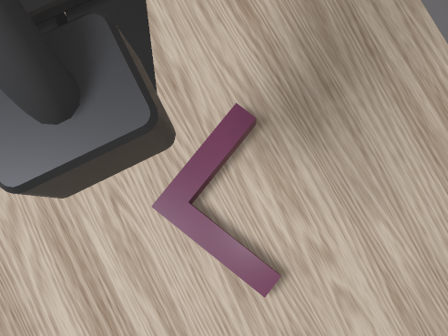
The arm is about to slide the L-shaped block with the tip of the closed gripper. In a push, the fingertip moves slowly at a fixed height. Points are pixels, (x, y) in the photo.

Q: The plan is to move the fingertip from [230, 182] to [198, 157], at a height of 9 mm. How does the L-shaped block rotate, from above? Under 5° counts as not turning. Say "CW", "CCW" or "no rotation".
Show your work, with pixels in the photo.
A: In the photo, it goes mostly left.
The center of mass is at [215, 203].
The push's line passes above the center of mass.
Pushing left, above the center of mass, turns it counterclockwise.
Answer: CCW
